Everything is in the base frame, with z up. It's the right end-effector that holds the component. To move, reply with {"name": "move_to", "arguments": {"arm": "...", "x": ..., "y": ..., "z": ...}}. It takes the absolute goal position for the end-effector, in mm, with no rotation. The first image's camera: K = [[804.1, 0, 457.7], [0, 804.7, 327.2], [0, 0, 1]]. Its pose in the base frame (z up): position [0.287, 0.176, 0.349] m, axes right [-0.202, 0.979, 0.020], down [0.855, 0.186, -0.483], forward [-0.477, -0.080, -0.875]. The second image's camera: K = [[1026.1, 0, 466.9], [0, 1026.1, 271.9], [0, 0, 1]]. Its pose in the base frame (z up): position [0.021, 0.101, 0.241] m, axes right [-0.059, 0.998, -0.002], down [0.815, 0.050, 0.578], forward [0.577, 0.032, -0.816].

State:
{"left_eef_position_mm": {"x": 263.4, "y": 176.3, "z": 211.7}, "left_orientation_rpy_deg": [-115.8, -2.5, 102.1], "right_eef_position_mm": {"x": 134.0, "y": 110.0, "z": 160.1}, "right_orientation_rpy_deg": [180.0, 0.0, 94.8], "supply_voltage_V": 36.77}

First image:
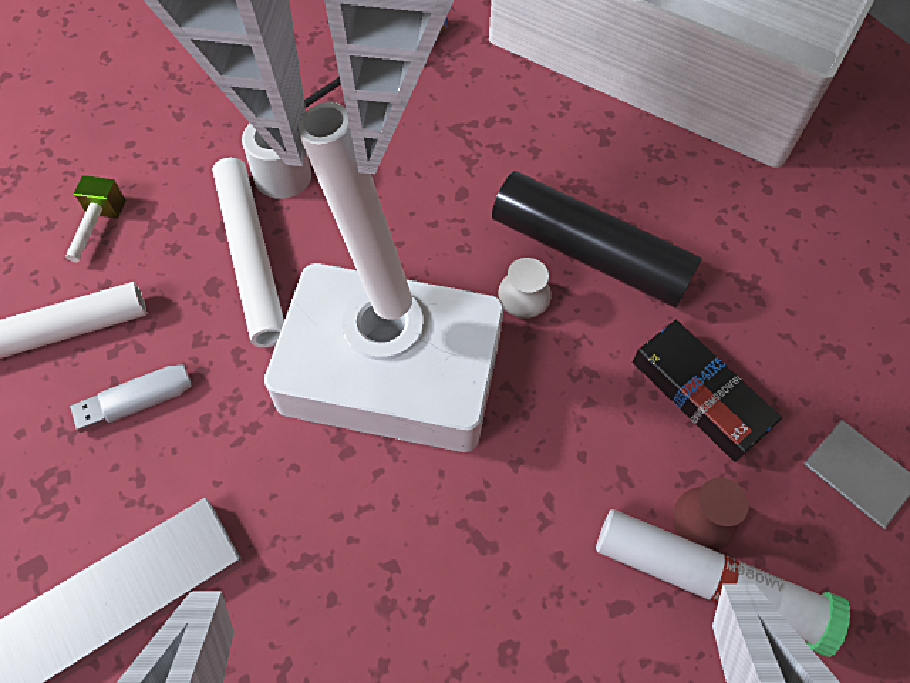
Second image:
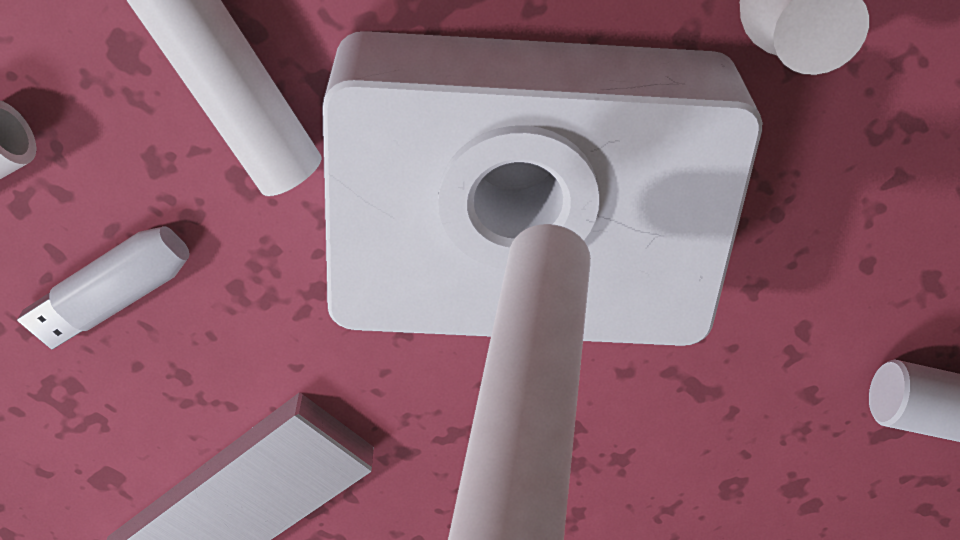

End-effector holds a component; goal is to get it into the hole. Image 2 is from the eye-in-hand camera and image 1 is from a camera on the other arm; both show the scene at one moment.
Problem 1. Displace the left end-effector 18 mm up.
{"name": "move_to", "arguments": {"arm": "left", "x": 263.4, "y": 176.3, "z": 229.7}}
